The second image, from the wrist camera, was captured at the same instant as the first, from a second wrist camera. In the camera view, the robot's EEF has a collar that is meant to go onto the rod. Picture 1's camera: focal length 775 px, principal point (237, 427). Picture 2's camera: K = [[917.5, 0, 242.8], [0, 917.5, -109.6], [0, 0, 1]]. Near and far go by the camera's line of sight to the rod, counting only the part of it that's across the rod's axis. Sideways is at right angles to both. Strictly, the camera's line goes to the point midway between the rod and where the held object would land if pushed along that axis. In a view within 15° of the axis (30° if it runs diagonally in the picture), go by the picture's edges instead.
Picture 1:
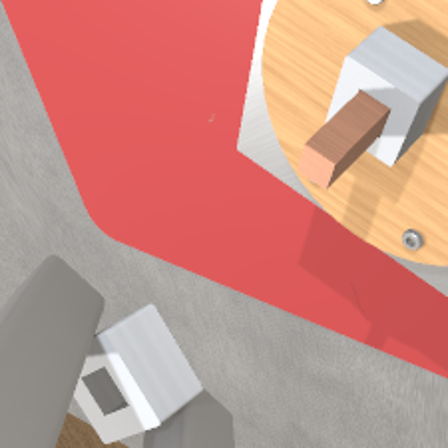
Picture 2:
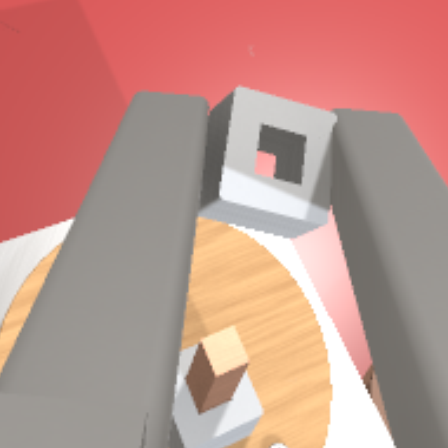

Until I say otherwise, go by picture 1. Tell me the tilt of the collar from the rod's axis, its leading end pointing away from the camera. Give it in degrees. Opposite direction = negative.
17

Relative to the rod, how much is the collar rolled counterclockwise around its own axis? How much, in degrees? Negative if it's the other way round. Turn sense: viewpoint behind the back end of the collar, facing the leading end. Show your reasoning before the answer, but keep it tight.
Across its leading end, its midline runs from (124, 317) to (175, 401)
Matched to the rod, that would run from (115, 330) to (187, 390)
So it's rolled about 30° clockwise
=> -30

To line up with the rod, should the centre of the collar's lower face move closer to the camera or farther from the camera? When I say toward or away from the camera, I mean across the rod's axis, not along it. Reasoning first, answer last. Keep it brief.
Picture 1: leading end at (150, 359), rod at (315, 167)
Picture 2: leading end at (251, 173), rod at (225, 350)
Let g be the gap along the axis, d the offset away from picture 1's camera, and s the offset to the right in picture 1
s ≈ 3.4 mm
In picture 1 it looks 41.6 mm out along the axis: 0.77 g + 0.64 d - 0.01 s = 41.6
In picture 2 it looks -7.4 mm across the axis (right is positive): -0.51 d - 0.86 s = -7.4
Solving: g = 46.8 mm, d = 8.8 mm
=> Closer
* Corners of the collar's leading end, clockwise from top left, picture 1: (98, 331), (153, 301), (206, 390), (148, 411)
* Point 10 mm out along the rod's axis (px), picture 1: (284, 198)
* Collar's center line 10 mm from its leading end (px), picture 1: (111, 386)
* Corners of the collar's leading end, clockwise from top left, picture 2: (209, 107), (306, 134), (295, 240), (192, 215)
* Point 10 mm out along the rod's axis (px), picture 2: (235, 327)
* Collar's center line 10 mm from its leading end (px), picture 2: (276, 157)
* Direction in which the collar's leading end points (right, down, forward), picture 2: [-0.36, 0.48, 0.80]
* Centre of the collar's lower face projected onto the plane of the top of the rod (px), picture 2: (202, 303)
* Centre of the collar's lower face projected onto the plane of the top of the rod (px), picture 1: (306, 201)

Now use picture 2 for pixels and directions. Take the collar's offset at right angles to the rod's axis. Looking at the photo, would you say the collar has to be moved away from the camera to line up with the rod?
No
